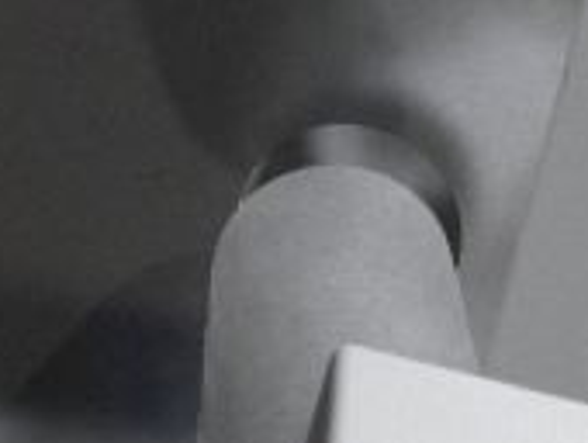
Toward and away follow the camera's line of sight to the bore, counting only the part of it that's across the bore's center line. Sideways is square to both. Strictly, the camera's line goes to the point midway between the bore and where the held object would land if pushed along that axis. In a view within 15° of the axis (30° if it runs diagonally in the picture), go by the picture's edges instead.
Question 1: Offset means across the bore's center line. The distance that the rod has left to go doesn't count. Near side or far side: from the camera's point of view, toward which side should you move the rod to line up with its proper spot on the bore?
Far side
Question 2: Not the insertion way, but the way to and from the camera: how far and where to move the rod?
0.7 mm farther from the camera
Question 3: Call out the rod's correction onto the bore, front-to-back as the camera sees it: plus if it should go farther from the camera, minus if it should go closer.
+0.7 mm
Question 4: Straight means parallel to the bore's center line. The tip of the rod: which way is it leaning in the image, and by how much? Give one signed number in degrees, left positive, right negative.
11°
